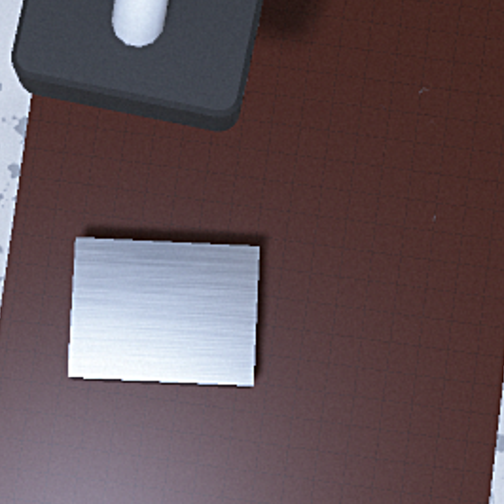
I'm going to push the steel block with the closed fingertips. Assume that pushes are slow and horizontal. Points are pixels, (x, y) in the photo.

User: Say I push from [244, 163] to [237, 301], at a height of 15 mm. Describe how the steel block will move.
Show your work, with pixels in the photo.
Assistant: In the photo, it goes mostly down.
The center of mass is at [164, 314].
The push's line passes right of the center of mass.
Pushing down, right of the center of mass, turns it clockwise.
Answer: It slides, and turns clockwise by about 20° (seen from above).
